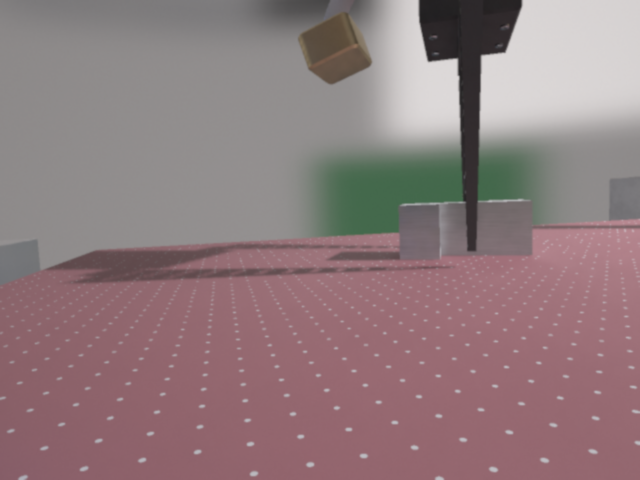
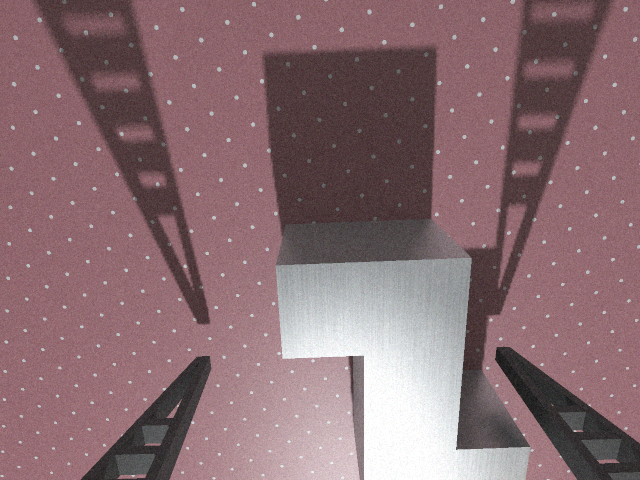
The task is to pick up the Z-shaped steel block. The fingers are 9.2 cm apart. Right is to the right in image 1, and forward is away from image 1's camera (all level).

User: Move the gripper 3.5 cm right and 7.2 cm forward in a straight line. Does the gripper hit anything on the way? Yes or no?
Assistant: Yes
